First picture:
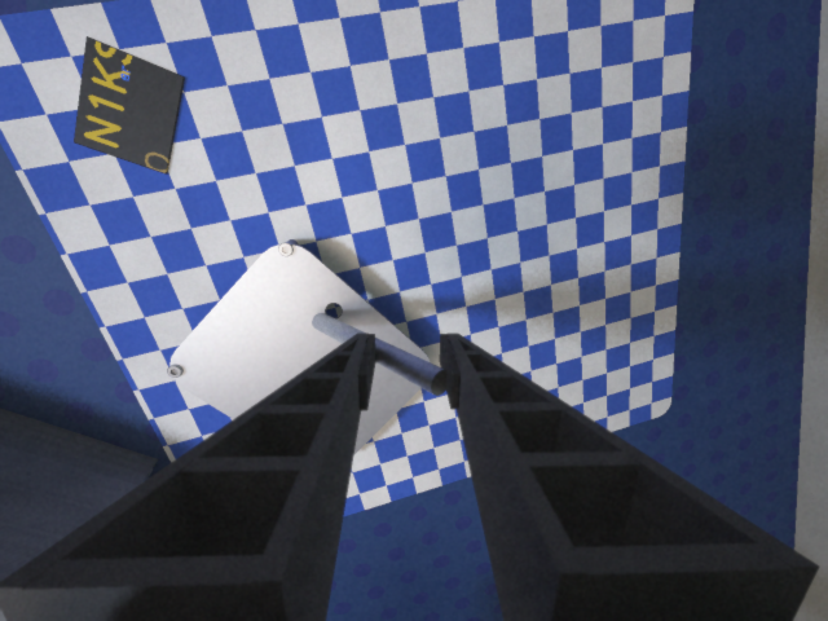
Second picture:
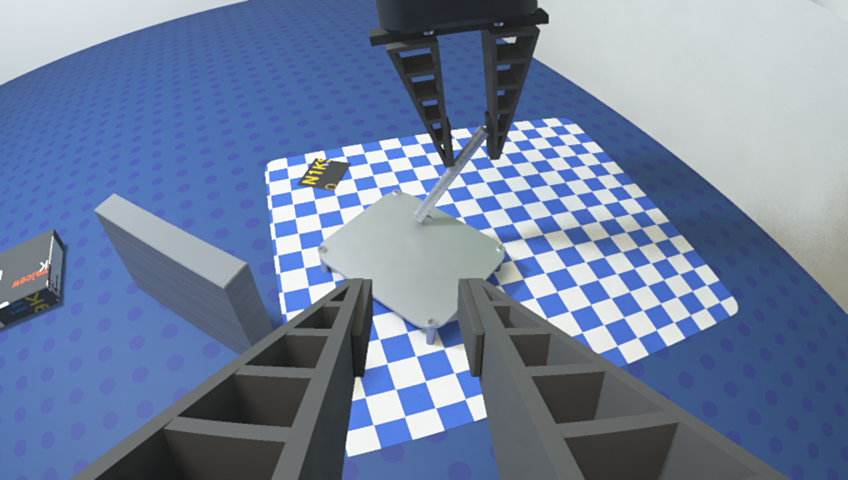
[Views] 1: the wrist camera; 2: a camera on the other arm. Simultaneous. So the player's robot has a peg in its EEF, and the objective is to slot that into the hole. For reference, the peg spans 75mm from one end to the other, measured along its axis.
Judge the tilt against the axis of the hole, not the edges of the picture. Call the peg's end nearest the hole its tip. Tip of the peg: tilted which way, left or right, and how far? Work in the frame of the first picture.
29° to the left
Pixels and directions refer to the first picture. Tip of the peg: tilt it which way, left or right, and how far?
29° to the right
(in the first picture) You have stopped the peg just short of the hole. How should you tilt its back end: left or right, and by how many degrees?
Left, 29°
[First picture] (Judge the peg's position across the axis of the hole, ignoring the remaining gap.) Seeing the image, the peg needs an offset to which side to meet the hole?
The right
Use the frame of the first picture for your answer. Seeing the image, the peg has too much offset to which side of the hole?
The left
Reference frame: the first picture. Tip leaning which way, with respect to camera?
Away from the camera.
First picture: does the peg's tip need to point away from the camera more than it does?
no
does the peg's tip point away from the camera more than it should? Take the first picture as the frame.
yes
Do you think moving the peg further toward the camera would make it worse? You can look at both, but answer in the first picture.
No
